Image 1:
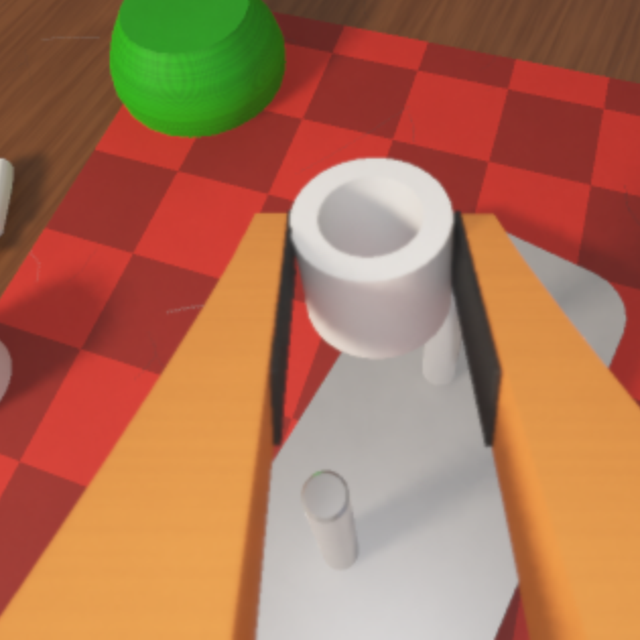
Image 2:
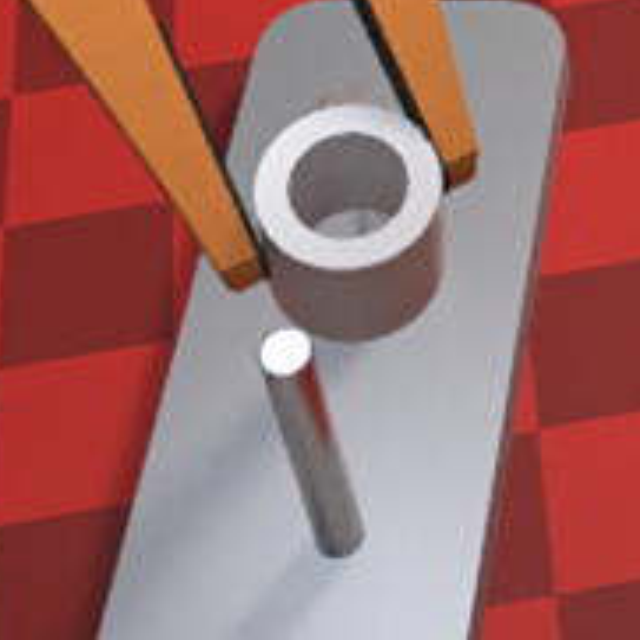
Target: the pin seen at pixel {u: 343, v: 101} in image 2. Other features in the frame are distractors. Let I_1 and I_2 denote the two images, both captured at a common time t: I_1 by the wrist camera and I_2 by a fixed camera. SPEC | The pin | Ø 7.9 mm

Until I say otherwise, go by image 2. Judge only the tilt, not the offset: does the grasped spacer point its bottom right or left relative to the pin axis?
Left
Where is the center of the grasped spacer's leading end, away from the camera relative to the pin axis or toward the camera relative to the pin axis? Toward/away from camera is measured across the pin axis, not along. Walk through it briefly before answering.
Image 2: bottom at (356, 262), pin at (343, 101)
Image 1: bottom at (378, 295), pin at (325, 495)
Let g be the gap along the axis, d the offset away from image 2's camera, and s the offset to the right in image 2
s ≈ -4.1 mm
In image 2 it looks -22.9 mm out along the axis: 0.65 g + 0.76 d + 0.01 s = -22.9
In image 1 it looks 28.6 mm out along the axis: 0.22 g - 0.87 d + 0.44 s = 28.6
Solving: g = 4.4 mm, d = -33.8 mm
Answer: Toward
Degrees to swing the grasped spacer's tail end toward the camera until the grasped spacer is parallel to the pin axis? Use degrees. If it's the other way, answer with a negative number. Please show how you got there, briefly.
Bottom at (356, 262)
20 mm back along its center line: (349, 192)
If it were straight, that would be at (334, 177)
The difference has a component of 17.4 px toward the camera
At about 5.54 px/mm, that's 17.4 / 5.54 = 3.1 mm
Its tail end leans asin(3.1 / 20) = 9° that way, so its bottom points away from the camera
Answer: -9
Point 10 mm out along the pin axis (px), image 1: (320, 479)
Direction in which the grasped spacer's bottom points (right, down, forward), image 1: [0.10, 0.72, 0.69]
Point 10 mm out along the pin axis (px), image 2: (333, 60)
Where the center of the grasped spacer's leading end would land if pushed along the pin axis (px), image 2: (361, 279)
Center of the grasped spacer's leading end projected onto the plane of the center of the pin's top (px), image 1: (378, 305)
